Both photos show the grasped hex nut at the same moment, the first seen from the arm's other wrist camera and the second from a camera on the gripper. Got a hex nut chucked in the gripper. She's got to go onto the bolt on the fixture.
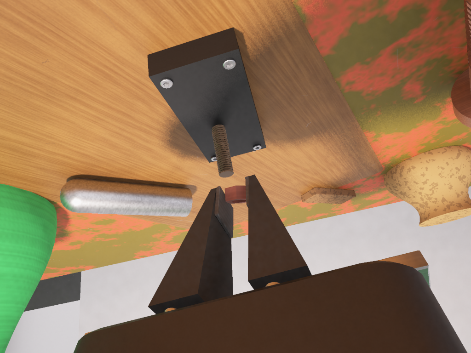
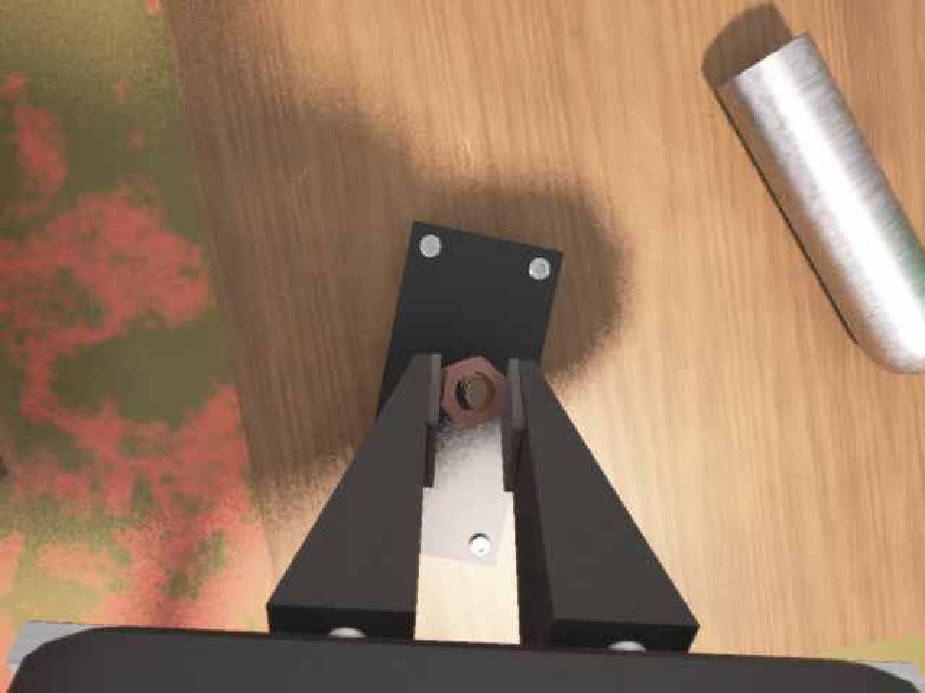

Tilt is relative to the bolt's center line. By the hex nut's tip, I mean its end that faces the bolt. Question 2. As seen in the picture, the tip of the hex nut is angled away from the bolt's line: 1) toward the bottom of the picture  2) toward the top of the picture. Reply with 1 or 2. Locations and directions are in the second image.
1
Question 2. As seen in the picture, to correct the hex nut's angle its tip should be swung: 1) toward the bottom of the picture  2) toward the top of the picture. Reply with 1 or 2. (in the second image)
2
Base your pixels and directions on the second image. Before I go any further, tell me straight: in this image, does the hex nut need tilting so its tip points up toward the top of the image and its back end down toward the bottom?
Yes
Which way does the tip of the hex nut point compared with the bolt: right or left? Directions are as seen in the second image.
Left
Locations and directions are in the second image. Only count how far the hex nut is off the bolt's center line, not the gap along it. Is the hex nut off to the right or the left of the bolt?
It's off to the left.
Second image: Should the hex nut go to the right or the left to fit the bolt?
It should go to the right.
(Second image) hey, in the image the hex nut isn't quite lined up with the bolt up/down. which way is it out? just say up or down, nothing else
up
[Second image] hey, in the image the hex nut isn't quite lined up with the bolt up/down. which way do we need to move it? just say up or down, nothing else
down
